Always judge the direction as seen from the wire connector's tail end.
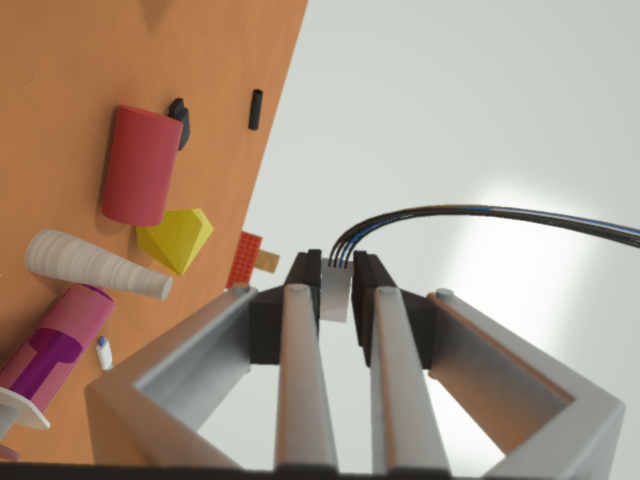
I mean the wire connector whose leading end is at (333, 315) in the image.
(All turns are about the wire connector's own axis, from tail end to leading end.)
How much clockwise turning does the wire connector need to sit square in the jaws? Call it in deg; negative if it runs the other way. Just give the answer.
-7
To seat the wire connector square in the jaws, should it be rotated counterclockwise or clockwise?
Counterclockwise
